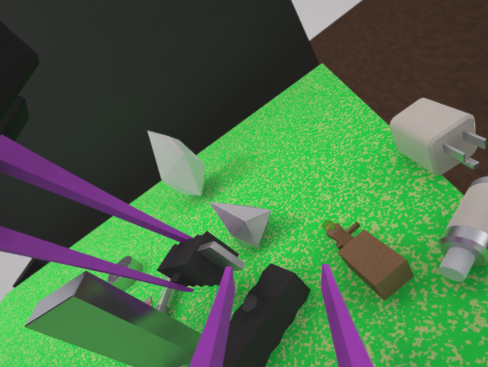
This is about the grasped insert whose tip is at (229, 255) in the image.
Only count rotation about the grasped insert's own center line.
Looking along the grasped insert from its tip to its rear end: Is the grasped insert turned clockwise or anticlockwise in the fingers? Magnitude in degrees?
12 deg clockwise
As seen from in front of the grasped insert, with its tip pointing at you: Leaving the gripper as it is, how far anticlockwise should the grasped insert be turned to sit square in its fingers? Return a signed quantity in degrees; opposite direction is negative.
12
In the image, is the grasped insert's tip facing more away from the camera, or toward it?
toward
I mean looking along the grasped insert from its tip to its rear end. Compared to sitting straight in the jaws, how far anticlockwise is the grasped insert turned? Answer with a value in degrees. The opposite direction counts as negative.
-12
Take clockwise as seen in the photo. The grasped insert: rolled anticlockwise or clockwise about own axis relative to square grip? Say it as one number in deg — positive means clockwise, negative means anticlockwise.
12
